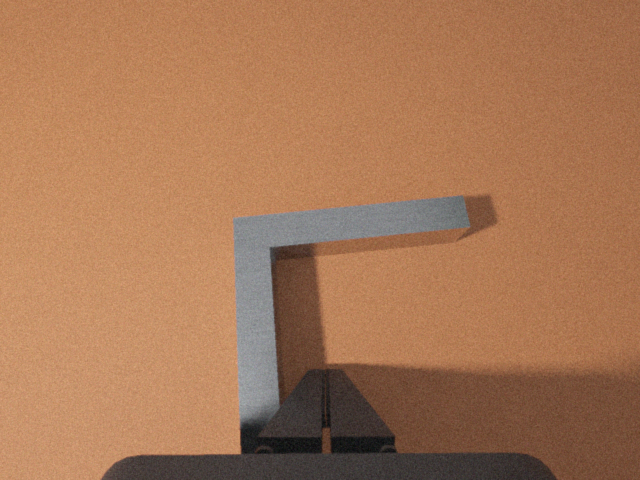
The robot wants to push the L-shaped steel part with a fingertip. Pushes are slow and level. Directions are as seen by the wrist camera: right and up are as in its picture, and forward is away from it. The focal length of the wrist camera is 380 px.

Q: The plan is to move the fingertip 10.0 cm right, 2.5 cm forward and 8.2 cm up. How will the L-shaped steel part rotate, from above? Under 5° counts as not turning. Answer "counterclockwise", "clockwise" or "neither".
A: neither
